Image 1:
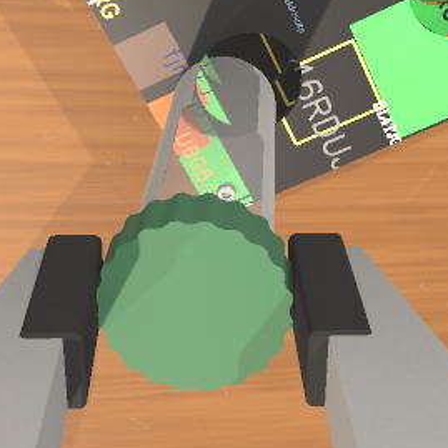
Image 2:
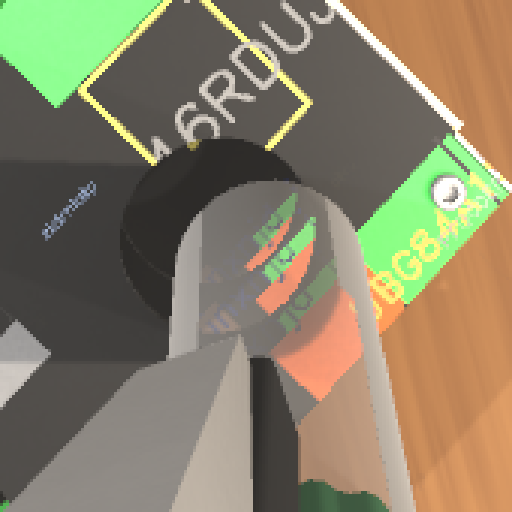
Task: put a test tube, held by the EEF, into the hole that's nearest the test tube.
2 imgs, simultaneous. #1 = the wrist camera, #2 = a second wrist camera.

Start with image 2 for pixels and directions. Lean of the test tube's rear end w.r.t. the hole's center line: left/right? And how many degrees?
5 degrees left
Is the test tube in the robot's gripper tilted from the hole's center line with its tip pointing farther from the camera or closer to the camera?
closer
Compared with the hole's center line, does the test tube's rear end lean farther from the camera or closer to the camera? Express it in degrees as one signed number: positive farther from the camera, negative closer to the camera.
5
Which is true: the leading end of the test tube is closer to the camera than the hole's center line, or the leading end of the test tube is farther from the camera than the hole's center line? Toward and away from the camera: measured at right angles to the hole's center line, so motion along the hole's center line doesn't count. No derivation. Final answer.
farther
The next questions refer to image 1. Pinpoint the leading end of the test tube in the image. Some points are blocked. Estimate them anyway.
[224, 104]
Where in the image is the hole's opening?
[249, 83]
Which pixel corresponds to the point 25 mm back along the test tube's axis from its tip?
[217, 150]
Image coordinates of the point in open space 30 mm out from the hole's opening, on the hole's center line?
[258, 152]
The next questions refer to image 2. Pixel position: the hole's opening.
[219, 236]
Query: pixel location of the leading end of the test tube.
[269, 270]
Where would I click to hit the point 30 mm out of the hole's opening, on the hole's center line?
[238, 318]
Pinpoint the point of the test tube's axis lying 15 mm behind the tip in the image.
[273, 327]
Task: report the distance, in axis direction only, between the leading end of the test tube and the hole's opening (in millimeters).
1.4
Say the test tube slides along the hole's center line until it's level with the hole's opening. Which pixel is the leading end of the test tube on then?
[268, 267]
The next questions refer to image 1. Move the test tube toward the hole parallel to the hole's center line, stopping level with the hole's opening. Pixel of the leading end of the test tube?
[223, 101]
